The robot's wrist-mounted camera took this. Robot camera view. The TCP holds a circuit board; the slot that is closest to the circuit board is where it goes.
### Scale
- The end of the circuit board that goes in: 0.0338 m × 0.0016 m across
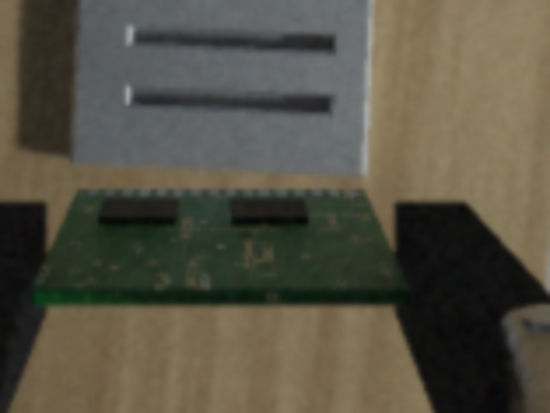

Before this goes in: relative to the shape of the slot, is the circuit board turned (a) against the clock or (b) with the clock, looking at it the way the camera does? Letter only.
a
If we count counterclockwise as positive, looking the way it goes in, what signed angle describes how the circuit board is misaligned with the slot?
2°
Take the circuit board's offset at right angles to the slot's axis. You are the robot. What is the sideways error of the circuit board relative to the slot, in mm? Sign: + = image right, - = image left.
-1.6 mm
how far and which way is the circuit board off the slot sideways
1.6 mm left
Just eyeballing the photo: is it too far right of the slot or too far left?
It's too far left.
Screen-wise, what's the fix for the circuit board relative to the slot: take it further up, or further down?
Take it further down on the screen.
